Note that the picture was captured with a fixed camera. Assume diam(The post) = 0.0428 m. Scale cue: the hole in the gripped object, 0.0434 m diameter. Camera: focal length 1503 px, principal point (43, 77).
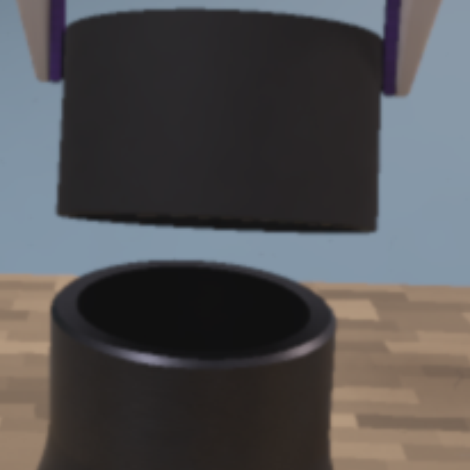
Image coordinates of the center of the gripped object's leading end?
(214, 224)
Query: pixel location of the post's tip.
(192, 305)
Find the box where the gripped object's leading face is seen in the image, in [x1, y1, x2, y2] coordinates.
[57, 213, 377, 234]
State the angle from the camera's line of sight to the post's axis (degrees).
69
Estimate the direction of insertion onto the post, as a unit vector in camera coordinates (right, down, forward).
[-0.01, 0.98, 0.22]
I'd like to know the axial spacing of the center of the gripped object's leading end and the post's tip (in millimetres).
12.6
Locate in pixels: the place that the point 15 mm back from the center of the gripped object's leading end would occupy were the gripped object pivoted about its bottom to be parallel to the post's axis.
(218, 126)
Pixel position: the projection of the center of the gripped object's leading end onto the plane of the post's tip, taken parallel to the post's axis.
(211, 304)
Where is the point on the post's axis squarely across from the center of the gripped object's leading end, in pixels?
(195, 225)
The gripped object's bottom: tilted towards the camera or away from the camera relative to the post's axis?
towards
